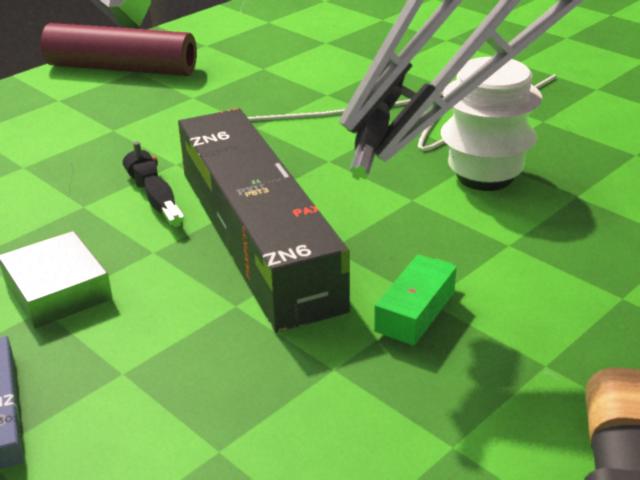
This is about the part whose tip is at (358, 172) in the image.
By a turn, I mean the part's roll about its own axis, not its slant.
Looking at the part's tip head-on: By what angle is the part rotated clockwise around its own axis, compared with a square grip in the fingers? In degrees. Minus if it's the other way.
-16
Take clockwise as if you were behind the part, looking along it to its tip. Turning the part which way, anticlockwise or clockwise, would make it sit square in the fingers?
Anticlockwise
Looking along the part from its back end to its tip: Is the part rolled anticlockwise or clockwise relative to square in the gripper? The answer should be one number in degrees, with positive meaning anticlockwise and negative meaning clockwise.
-16
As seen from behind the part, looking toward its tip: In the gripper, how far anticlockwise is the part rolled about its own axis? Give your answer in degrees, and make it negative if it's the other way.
-16
